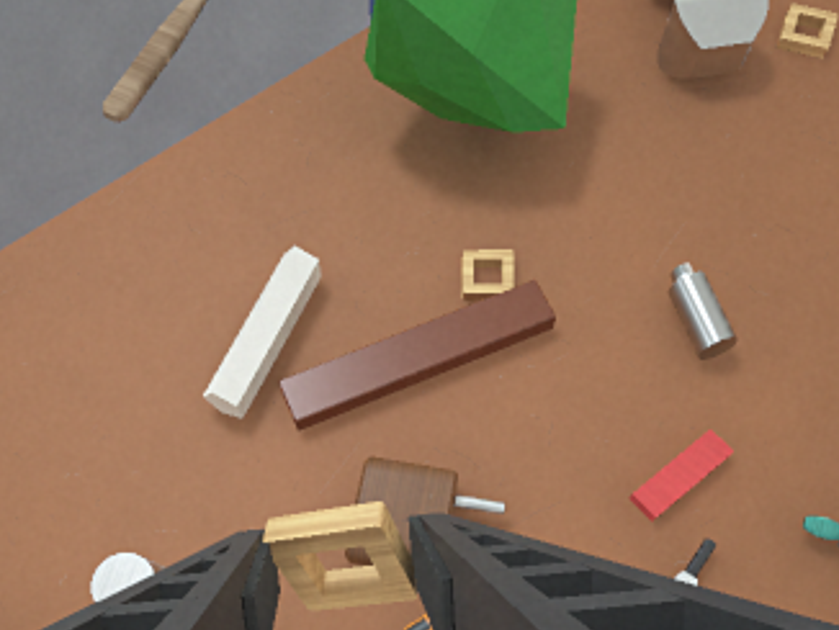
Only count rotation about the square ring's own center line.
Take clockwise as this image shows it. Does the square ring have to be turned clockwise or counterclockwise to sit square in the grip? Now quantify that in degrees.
clockwise, 18 degrees
